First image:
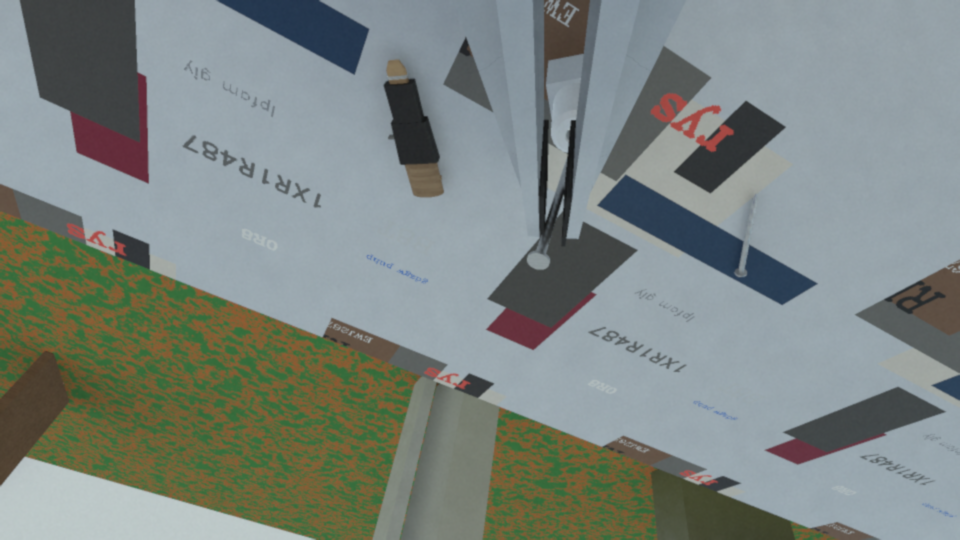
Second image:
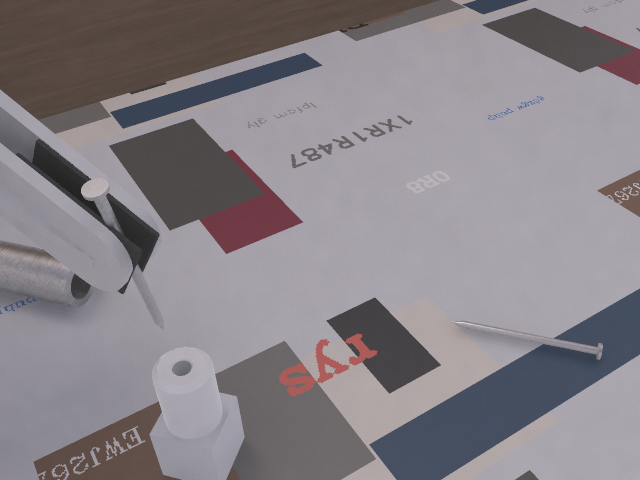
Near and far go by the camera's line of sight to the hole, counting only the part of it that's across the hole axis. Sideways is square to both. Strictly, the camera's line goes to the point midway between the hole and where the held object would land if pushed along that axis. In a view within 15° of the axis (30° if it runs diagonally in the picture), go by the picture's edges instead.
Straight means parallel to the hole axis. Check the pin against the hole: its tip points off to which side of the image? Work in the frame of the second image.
Right
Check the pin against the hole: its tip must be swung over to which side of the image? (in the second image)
Left
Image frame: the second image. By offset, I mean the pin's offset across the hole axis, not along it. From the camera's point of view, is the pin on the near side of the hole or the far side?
The far side.
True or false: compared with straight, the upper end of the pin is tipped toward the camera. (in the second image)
True
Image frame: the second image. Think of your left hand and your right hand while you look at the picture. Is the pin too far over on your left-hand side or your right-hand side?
It's too far over on the left-hand side.
